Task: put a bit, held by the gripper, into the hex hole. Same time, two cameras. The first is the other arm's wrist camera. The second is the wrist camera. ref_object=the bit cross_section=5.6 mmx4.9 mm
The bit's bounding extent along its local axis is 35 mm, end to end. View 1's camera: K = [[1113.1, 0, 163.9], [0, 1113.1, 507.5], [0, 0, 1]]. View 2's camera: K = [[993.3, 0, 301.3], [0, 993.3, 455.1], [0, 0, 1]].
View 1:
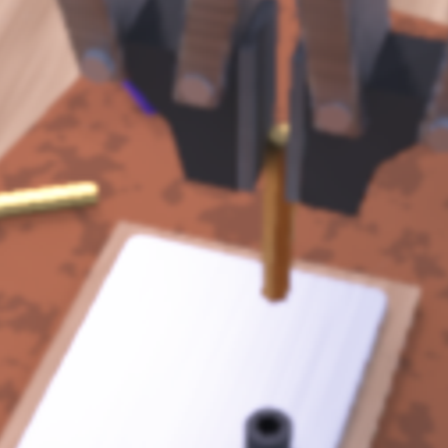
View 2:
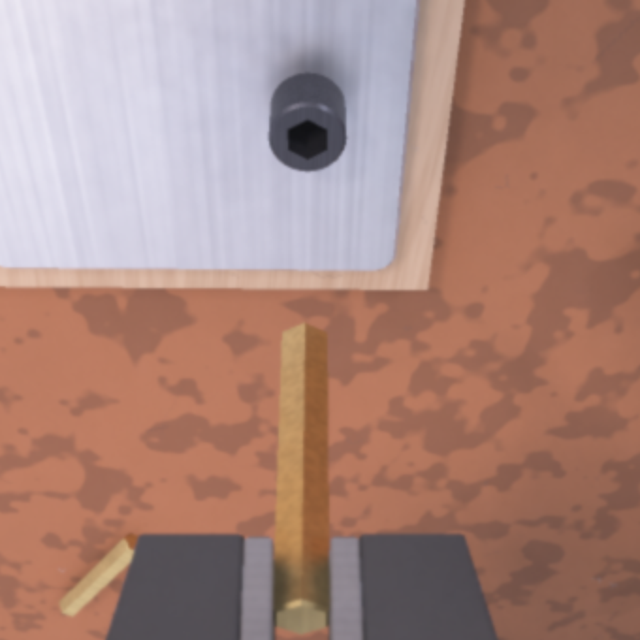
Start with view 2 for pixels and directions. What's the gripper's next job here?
It's lined up and straight, so guide it straight in.
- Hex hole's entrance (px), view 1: [268, 425]
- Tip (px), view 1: [275, 294]
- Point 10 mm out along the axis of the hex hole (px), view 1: [270, 395]
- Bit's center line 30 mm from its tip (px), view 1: [282, 158]
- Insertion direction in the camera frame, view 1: [0.05, 0.55, 0.83]
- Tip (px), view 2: [304, 339]
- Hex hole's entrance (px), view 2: [307, 139]
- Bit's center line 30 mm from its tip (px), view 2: [301, 573]
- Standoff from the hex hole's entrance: 38.4 mm
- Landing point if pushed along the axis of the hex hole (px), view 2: [307, 139]
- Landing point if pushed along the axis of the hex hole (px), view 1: [268, 425]

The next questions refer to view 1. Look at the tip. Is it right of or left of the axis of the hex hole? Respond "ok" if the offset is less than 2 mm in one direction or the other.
ok

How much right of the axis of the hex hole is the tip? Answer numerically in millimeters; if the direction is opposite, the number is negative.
0.0
